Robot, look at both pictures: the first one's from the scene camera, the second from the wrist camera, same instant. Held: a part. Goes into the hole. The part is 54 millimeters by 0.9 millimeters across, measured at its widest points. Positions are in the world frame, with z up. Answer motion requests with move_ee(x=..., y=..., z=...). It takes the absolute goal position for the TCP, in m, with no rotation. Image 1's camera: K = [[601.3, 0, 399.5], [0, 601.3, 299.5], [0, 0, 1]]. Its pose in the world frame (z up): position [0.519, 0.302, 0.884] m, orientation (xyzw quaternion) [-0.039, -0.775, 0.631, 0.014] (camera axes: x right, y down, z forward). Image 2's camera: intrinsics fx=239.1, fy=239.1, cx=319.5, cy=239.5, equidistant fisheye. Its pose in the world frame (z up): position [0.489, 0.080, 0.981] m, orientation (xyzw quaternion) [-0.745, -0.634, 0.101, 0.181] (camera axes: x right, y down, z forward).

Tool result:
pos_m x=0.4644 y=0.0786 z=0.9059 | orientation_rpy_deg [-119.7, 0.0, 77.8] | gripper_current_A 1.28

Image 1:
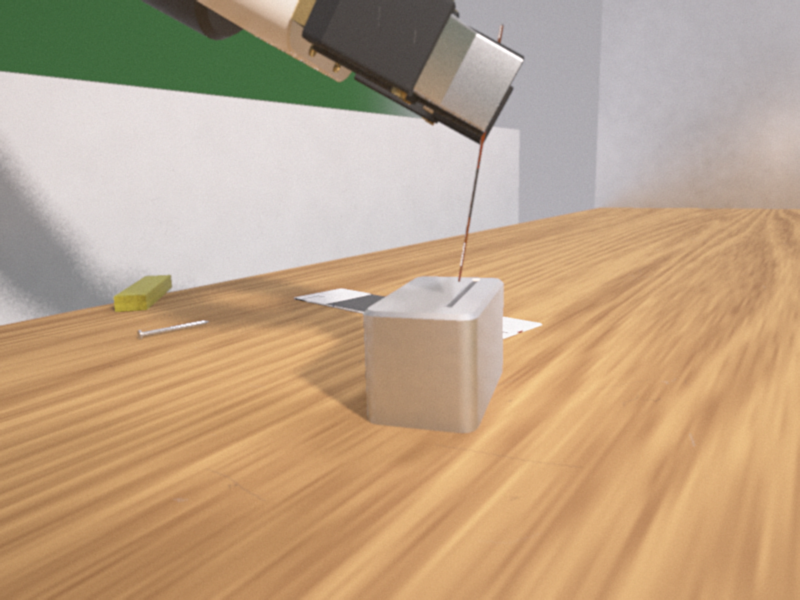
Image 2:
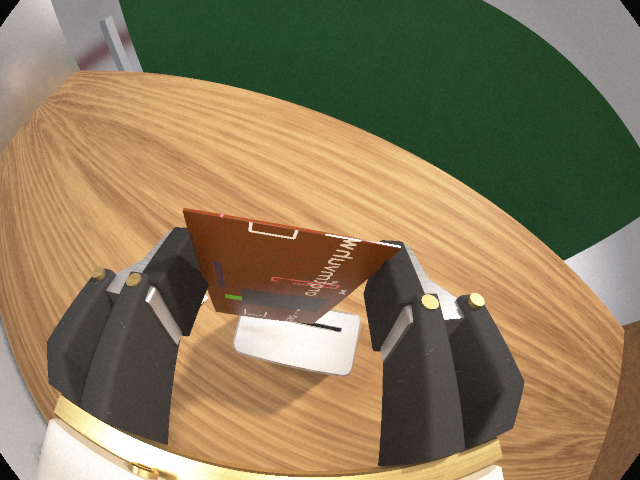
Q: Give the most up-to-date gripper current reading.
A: 1.28 A
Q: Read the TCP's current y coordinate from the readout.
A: 0.0786 m
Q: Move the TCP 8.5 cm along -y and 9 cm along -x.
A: move_ee(x=0.3744, y=-0.0064, z=0.9059)
